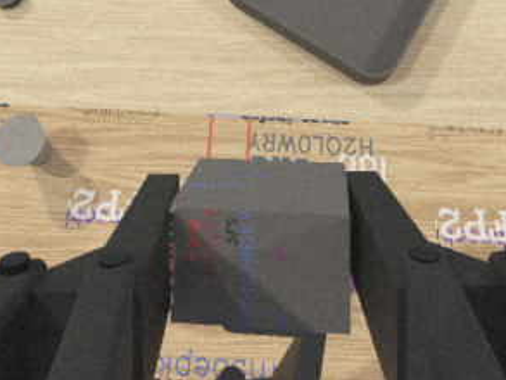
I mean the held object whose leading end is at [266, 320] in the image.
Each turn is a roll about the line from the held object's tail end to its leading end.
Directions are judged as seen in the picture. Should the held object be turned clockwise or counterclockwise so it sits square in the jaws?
counterclockwise

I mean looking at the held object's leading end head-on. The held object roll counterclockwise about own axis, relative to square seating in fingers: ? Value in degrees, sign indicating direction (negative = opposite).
+8

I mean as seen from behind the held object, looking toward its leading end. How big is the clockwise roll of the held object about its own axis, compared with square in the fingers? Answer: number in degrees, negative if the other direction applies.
+8
